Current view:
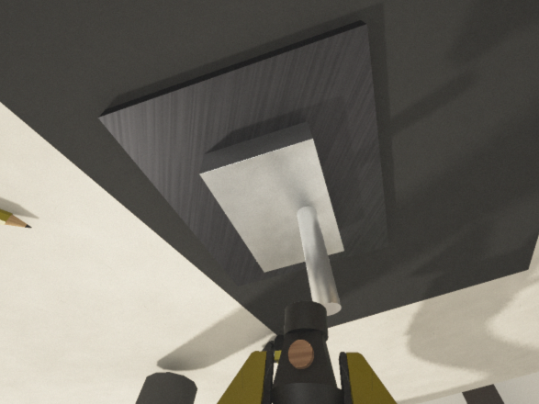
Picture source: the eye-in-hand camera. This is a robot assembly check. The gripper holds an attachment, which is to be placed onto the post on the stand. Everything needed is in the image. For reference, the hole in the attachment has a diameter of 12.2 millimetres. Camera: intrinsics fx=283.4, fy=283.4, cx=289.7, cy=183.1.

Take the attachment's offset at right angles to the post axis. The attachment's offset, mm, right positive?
-8.6 mm

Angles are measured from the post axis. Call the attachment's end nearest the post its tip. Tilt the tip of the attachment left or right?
Left

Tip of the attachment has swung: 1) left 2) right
2

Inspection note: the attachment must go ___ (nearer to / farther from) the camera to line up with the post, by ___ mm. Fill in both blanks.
Farther from, 12.9 mm

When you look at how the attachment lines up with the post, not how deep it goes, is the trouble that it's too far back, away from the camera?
No
